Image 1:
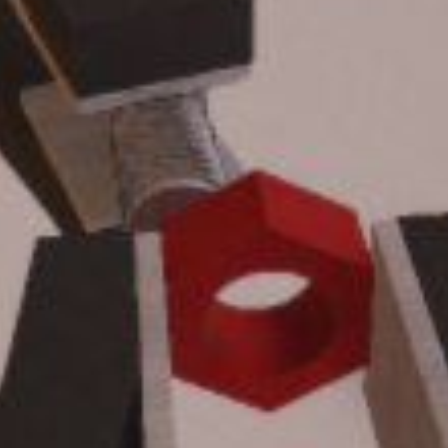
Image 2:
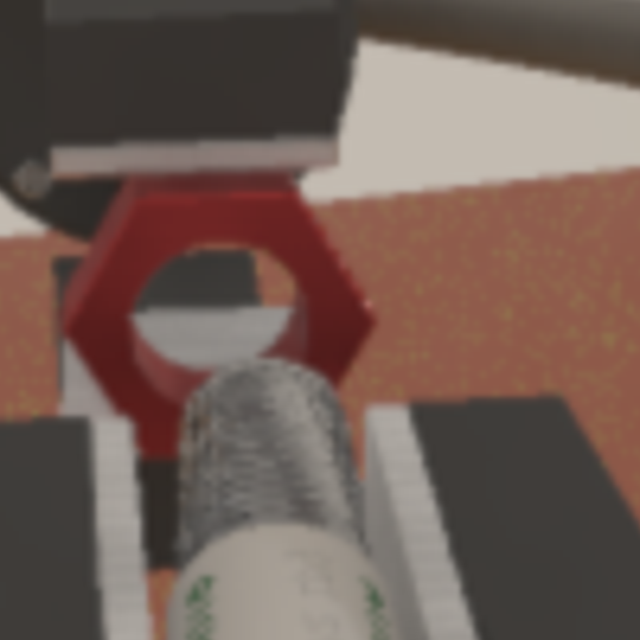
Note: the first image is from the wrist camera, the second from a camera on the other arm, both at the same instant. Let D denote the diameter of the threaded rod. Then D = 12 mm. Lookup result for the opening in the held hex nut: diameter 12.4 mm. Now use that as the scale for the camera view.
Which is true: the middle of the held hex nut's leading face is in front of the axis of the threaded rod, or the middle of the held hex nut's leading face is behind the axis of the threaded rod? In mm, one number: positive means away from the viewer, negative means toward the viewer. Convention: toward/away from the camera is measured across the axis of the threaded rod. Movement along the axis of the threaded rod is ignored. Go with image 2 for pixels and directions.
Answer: -7
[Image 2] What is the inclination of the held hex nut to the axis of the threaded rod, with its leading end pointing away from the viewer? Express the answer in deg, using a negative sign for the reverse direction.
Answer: -3
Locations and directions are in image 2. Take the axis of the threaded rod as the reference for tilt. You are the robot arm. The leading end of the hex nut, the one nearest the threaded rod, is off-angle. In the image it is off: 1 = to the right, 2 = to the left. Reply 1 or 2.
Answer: 1
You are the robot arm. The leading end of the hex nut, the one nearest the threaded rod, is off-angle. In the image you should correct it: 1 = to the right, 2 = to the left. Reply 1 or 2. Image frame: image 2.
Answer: 2
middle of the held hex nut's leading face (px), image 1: (257, 259)
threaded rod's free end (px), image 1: (181, 232)
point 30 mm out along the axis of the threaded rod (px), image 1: (223, 432)
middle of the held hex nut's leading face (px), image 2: (219, 328)
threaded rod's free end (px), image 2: (264, 433)
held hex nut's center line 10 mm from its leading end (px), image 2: (210, 291)
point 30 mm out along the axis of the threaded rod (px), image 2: (253, 297)
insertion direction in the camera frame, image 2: [-0.11, 0.31, -0.95]
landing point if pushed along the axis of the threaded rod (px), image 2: (220, 336)
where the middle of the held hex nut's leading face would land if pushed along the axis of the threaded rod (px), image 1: (254, 250)
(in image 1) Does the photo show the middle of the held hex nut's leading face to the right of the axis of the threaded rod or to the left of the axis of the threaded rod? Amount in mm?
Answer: 7 mm right
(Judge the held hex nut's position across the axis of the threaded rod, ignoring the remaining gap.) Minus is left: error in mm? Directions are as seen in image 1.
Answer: 7 mm
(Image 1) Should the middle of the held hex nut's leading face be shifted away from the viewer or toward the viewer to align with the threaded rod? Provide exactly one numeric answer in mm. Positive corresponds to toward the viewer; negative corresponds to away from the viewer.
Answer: +4
